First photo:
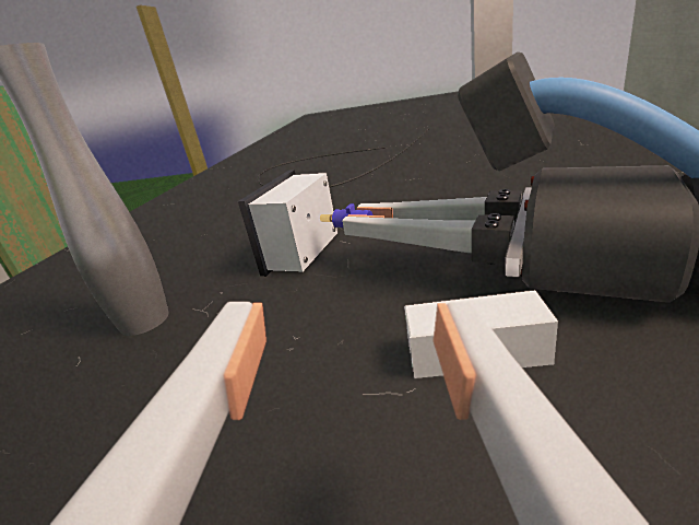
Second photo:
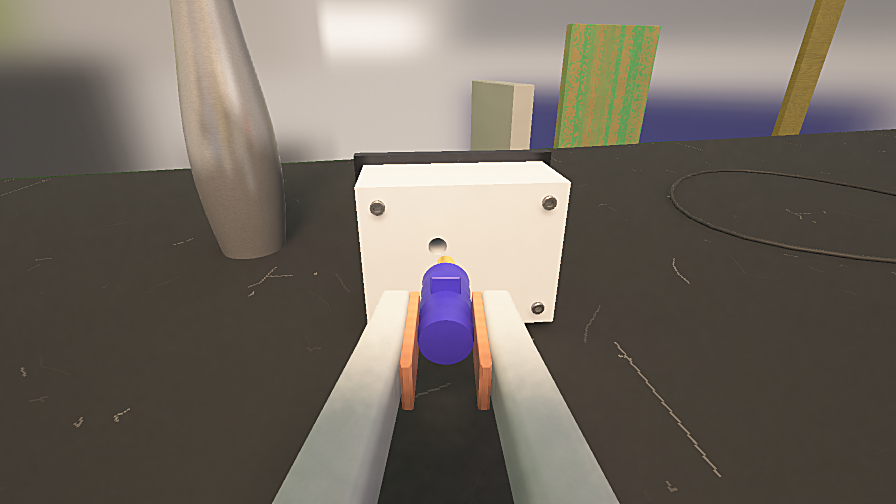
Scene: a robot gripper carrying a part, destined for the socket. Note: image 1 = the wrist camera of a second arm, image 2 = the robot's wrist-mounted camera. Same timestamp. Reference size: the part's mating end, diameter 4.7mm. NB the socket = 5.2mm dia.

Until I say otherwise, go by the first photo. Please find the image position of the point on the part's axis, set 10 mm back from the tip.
[335, 218]
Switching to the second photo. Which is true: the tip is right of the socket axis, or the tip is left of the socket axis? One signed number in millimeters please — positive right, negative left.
1.3
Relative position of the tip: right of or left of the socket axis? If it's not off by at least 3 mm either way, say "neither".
neither
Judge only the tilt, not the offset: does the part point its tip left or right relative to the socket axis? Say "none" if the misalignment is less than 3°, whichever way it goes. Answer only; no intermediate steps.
right
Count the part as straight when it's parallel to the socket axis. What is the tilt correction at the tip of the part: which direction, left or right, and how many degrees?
Left, 5°
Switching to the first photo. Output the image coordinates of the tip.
[321, 218]
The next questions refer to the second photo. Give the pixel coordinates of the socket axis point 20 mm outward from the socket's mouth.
[443, 281]
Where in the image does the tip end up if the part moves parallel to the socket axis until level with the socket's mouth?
[443, 250]
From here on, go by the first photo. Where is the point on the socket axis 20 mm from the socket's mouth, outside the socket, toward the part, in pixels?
[337, 216]
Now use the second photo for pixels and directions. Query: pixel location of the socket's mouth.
[437, 246]
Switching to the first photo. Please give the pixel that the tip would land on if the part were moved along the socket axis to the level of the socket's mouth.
[310, 218]
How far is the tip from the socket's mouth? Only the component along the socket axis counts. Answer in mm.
8.2 mm
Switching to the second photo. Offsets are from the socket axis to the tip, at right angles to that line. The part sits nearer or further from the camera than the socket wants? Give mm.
Further, 1.5 mm.
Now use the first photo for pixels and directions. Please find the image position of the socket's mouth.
[308, 217]
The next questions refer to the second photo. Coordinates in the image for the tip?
[445, 263]
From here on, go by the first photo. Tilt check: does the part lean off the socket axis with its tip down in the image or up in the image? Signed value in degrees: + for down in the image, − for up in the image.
-3
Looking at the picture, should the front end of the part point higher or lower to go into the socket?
lower
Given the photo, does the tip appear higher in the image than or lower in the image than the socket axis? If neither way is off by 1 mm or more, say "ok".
ok
